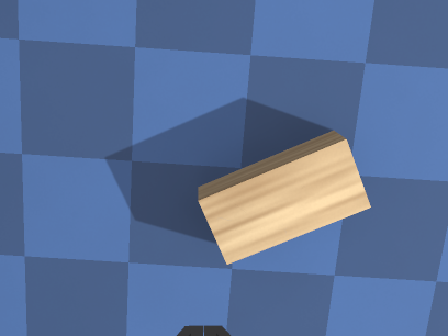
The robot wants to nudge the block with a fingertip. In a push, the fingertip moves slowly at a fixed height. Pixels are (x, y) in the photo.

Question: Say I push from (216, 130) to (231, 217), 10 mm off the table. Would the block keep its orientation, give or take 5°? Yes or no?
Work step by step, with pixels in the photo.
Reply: In the photo, it goes mostly down.
The center of mass is at (281, 196).
The push's line passes left of the center of mass.
Pushing down, left of the center of mass, turns it counterclockwise.
Answer: No
